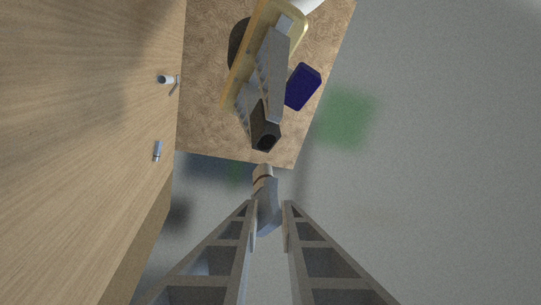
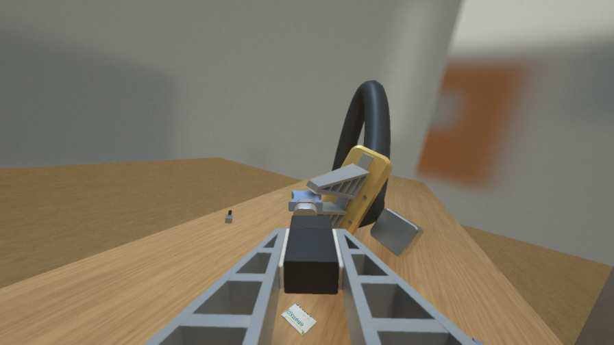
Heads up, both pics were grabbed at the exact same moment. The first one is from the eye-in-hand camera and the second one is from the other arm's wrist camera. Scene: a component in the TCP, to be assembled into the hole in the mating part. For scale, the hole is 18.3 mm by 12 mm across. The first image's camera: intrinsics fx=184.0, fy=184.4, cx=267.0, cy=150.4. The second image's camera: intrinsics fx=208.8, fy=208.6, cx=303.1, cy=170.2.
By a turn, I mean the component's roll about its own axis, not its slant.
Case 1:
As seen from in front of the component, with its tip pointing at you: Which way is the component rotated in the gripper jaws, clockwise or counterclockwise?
counterclockwise
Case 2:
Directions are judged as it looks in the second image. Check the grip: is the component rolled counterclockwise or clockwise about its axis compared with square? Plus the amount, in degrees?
counterclockwise, 28°
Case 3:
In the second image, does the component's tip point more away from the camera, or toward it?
toward
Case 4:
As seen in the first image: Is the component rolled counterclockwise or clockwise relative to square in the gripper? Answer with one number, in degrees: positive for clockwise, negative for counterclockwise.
28
